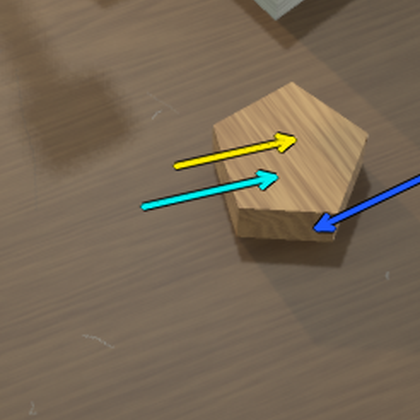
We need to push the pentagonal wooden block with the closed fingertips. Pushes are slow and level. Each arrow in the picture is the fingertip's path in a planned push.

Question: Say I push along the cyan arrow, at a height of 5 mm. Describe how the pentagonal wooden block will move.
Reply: It slides along with almost no turn.
